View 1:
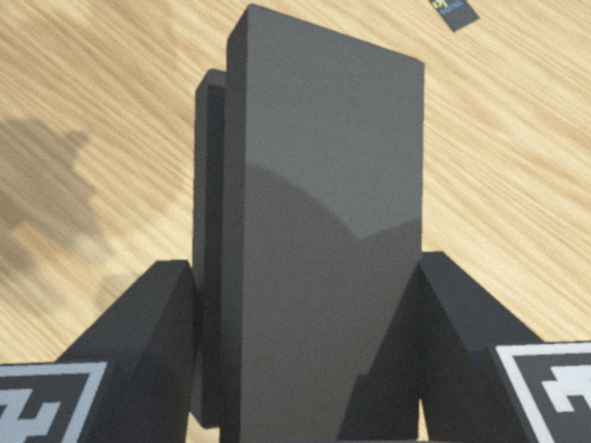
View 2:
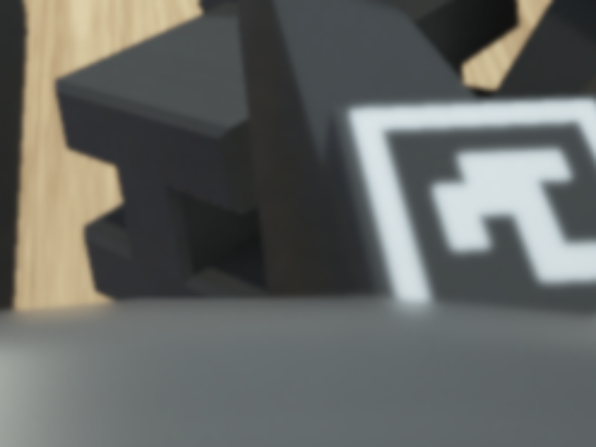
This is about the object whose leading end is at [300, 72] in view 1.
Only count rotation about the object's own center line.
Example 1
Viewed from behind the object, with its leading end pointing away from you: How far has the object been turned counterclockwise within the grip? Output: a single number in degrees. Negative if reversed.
-27
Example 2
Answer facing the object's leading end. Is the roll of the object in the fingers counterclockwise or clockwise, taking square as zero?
counterclockwise
